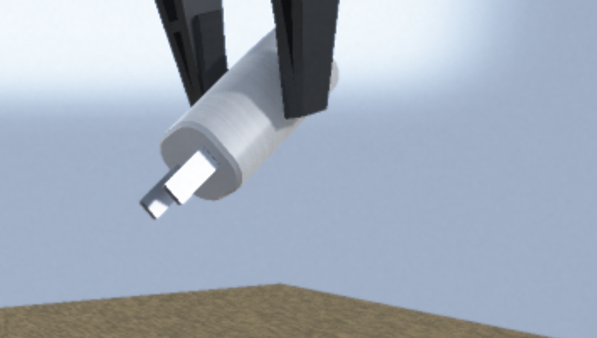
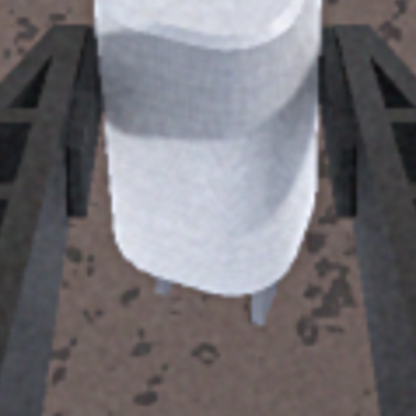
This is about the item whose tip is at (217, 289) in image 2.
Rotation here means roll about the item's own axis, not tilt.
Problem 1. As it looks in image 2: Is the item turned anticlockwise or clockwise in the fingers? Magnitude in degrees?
Clockwise, 20°
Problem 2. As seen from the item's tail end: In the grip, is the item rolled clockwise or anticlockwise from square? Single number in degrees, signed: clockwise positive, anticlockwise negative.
20
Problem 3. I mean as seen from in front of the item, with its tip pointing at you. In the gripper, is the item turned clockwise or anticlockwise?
Anticlockwise
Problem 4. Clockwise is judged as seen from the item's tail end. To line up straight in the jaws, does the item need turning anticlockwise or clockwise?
Anticlockwise
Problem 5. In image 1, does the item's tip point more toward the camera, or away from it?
Toward
